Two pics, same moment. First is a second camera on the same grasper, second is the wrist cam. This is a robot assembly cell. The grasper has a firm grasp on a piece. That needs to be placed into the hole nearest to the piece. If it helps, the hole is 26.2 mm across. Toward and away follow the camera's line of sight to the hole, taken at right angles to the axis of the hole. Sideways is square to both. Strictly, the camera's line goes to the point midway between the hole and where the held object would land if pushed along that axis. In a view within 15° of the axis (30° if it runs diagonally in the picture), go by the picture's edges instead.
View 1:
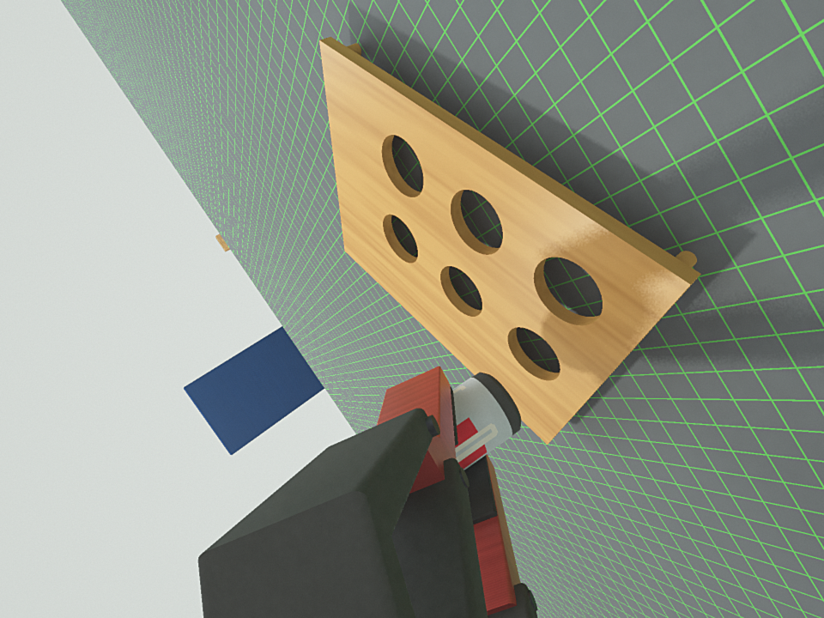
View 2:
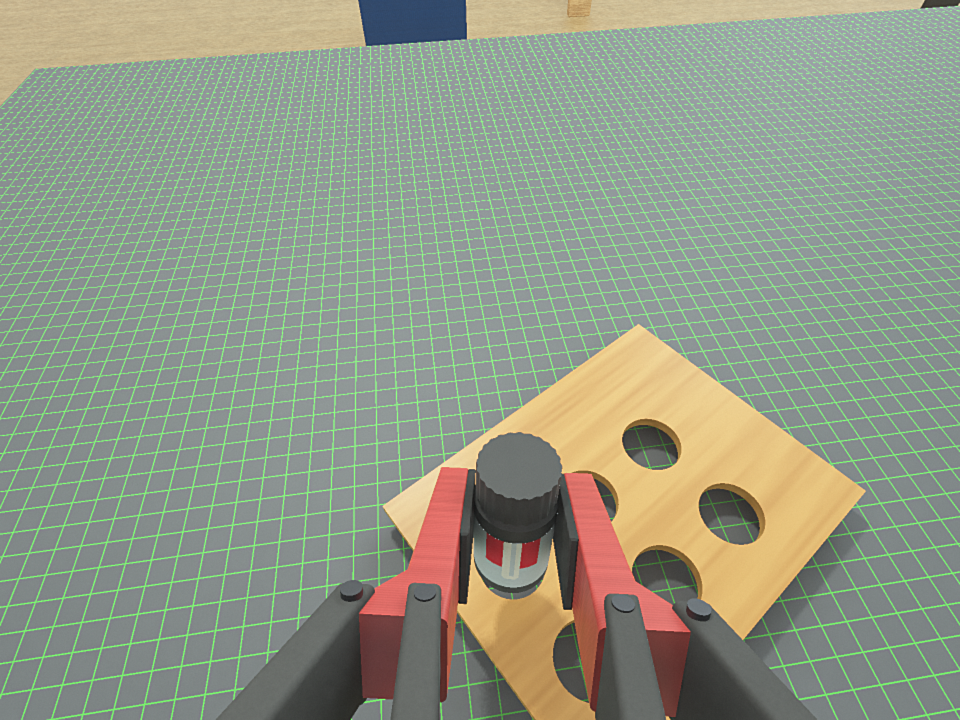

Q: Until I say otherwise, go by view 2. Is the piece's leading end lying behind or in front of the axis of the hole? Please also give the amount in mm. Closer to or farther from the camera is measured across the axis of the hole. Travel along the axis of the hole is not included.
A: 6.9 mm in front
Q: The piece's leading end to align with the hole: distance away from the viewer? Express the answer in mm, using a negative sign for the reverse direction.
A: 6.9
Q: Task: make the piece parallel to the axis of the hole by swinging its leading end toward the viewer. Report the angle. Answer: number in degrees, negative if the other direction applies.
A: -12.5
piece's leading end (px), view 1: (502,398)
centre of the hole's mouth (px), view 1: (532,354)
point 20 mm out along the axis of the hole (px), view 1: (499,383)
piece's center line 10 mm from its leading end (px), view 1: (480,413)
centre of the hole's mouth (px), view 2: (512,563)
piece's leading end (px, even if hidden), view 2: (510,559)
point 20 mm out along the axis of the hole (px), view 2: (514,545)
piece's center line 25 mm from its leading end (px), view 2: (514,516)
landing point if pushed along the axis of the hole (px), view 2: (508,581)
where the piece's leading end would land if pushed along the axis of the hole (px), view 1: (546,358)
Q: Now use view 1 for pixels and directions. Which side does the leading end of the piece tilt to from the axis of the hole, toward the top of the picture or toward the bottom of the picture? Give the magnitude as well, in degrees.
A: 7.1 degrees down
